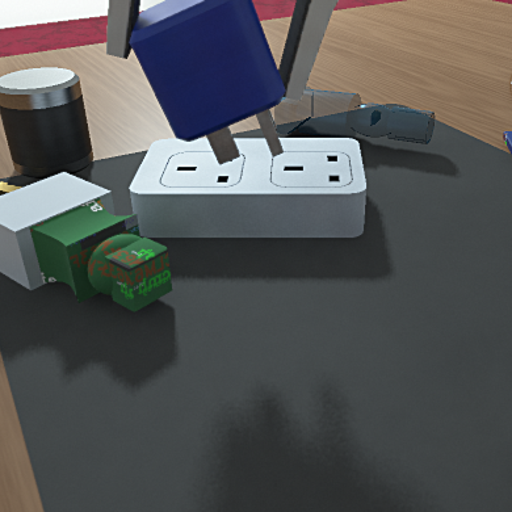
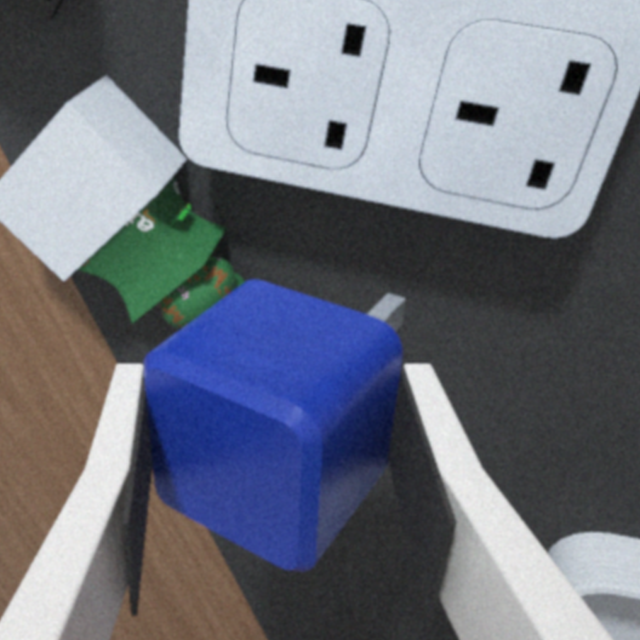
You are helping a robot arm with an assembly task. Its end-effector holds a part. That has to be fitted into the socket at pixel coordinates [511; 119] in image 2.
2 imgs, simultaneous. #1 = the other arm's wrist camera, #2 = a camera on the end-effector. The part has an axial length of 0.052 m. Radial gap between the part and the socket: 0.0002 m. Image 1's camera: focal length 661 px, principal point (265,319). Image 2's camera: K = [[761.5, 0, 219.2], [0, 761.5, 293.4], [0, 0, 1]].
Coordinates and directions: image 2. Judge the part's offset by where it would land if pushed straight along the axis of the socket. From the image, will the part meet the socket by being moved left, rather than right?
No
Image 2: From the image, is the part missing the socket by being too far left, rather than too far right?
Yes
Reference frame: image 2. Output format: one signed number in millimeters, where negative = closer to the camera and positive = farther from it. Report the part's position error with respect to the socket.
43
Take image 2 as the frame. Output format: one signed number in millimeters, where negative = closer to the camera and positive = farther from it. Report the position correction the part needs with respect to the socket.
-43
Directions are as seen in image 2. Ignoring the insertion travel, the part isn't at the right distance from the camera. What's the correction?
Bring it closer to the camera.
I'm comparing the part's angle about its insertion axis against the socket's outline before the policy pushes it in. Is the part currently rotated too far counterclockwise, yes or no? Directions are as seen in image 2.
Yes.
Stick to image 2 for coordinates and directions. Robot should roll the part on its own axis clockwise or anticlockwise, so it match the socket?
clockwise
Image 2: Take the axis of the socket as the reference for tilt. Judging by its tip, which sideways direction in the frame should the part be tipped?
Left
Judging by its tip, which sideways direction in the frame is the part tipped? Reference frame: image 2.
Right
